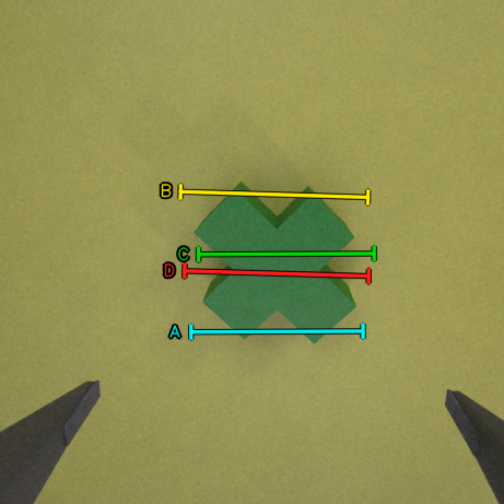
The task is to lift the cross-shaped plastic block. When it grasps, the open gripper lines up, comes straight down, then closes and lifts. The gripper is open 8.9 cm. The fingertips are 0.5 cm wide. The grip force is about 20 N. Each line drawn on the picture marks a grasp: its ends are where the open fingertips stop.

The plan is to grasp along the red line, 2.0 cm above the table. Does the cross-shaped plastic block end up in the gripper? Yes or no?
Yes
